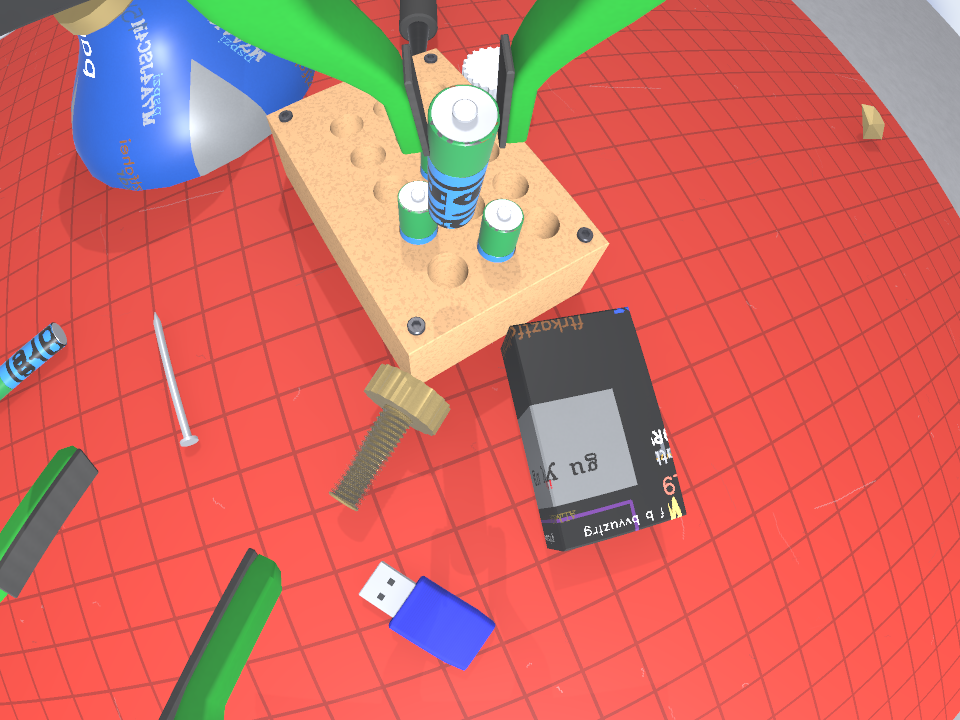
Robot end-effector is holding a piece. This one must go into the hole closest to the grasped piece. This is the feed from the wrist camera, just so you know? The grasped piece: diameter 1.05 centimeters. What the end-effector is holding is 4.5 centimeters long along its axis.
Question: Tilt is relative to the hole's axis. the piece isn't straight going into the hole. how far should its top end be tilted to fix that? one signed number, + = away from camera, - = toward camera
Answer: +16.5°
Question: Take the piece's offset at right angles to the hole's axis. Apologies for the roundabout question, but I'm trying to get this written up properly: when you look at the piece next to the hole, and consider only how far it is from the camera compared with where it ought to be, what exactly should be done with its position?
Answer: Move it closer to the camera
